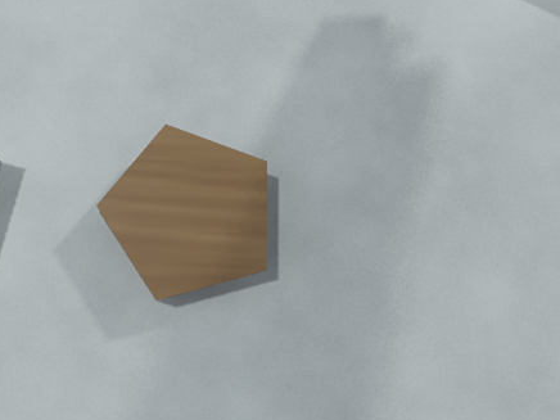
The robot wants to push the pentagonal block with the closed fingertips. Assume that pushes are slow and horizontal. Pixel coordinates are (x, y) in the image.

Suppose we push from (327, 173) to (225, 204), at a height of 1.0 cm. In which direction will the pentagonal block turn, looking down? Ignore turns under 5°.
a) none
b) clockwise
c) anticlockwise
a
